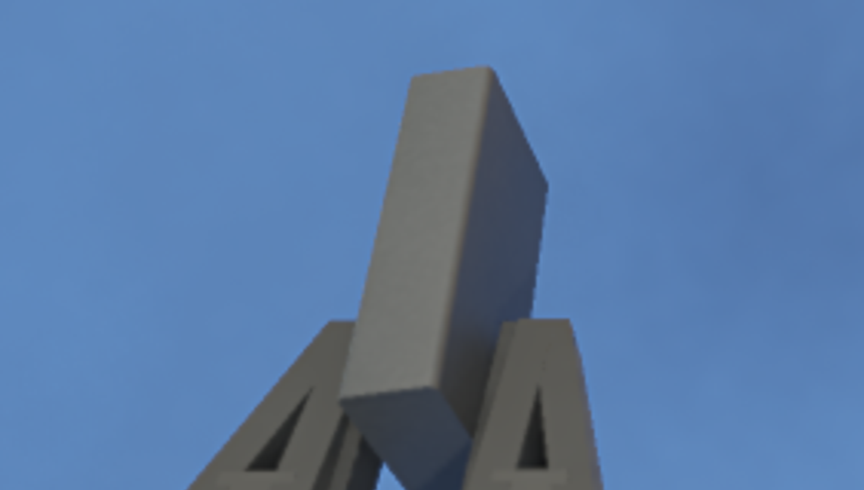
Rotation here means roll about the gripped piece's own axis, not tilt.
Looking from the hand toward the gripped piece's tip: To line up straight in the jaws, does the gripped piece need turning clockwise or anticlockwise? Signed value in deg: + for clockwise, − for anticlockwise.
7.0
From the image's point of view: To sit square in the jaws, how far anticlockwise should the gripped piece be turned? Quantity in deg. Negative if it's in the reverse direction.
-7.0
